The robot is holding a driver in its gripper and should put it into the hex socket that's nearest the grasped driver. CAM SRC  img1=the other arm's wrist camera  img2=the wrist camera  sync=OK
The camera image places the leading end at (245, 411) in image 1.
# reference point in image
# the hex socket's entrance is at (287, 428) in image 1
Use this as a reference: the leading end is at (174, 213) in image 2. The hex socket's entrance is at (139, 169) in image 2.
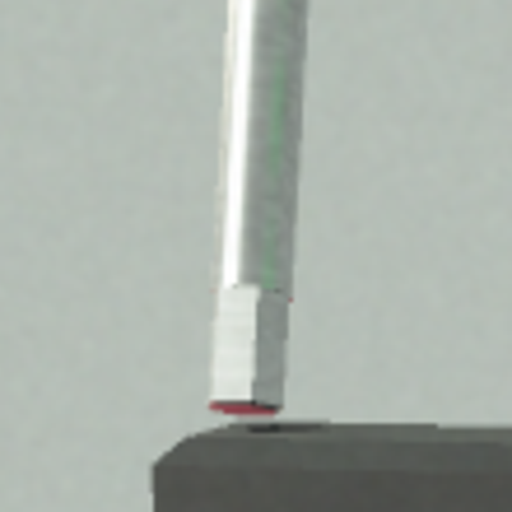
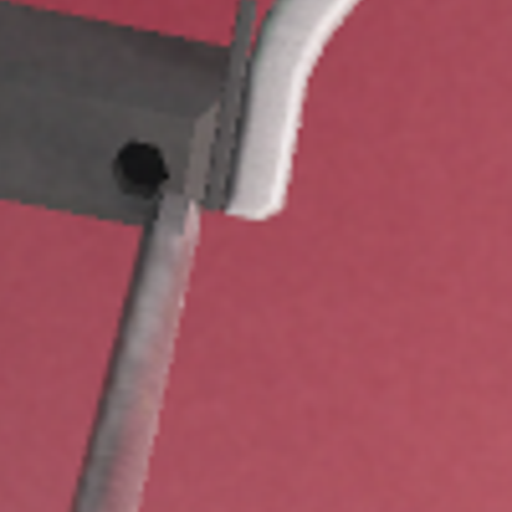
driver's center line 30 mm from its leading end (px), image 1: (265, 67)
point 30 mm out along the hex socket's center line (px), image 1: (266, 47)
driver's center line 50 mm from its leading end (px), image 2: (116, 458)
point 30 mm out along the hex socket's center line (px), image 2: (115, 221)
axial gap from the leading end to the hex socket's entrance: 0.9 mm
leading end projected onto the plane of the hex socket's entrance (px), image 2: (175, 212)
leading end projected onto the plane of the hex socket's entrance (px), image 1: (246, 421)
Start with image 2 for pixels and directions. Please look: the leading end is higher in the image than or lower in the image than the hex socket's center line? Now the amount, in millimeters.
lower, 4.8 mm
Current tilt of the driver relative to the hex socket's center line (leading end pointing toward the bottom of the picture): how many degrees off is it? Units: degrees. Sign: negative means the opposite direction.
-17
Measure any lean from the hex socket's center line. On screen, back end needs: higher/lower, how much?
Higher, 17°
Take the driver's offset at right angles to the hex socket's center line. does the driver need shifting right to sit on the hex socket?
no
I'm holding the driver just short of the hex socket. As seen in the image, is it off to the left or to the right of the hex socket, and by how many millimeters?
To the right, 4.1 mm
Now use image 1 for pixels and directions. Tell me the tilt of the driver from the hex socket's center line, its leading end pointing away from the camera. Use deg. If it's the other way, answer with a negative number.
-16
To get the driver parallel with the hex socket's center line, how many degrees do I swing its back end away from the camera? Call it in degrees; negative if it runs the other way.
-16
